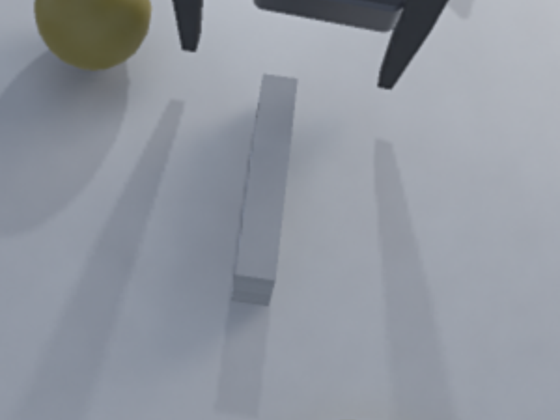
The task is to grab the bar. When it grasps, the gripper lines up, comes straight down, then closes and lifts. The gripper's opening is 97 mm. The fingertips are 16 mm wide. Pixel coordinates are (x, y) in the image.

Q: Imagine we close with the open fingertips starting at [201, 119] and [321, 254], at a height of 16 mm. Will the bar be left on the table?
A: No.
